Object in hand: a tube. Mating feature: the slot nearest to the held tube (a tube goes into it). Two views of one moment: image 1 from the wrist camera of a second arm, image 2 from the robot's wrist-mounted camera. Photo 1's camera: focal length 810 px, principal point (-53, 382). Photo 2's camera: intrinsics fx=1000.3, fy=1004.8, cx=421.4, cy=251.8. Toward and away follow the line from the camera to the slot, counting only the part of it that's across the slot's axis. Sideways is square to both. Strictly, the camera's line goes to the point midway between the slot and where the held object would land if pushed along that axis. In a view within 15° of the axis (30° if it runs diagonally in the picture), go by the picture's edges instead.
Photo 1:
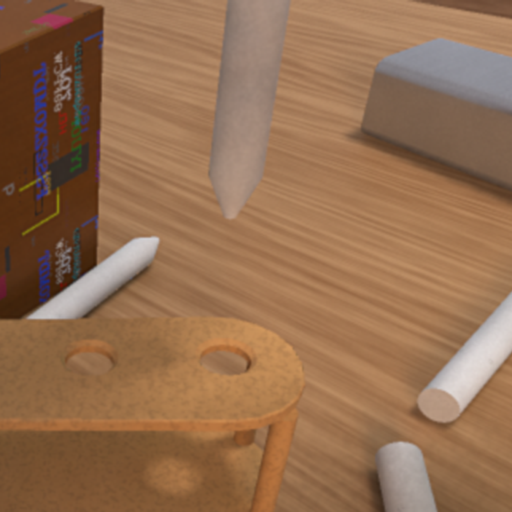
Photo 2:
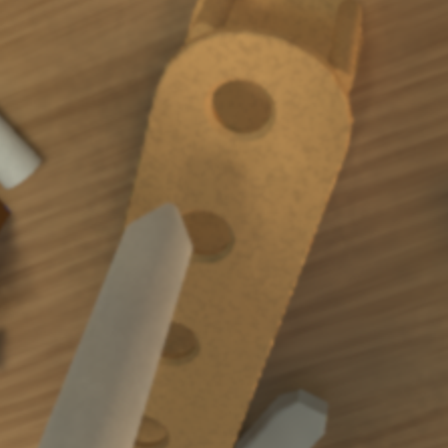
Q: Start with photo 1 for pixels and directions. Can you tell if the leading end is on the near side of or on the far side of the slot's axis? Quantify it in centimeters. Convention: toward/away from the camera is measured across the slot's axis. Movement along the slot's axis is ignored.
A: 0.49 cm to the far side
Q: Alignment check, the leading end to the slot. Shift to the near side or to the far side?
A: Near side
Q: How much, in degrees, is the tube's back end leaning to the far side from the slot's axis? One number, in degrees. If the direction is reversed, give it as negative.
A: -1
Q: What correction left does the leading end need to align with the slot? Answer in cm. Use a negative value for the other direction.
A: -0.35
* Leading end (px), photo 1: (229, 215)
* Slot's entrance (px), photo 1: (225, 356)
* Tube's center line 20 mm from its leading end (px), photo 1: (242, 118)
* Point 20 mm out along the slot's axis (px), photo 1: (238, 279)
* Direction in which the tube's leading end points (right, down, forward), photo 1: [0.11, 0.75, 0.66]
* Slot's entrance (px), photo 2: (240, 110)
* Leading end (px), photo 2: (169, 209)
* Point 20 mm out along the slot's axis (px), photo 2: (221, 169)
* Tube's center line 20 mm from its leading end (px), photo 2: (140, 293)
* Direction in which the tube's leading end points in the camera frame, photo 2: [0.00, -0.60, 0.80]
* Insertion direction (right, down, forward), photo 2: [0.01, -0.59, 0.81]
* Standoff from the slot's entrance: 3.14 cm
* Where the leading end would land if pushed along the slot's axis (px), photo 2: (206, 111)
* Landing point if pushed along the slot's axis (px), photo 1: (211, 340)
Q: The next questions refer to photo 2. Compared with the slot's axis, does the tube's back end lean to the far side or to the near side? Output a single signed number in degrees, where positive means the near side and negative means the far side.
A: -1
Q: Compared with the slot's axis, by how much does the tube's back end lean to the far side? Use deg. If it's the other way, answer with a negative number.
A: 1
